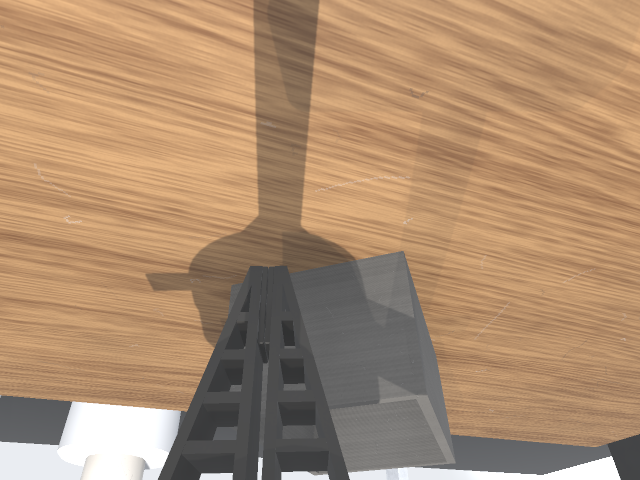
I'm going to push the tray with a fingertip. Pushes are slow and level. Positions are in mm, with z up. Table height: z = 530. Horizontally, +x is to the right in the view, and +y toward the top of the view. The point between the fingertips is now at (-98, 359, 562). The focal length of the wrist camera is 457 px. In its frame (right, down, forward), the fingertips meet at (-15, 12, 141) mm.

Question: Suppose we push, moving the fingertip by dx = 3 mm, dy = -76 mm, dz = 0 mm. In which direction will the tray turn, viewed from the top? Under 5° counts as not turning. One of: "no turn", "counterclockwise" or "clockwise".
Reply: counterclockwise
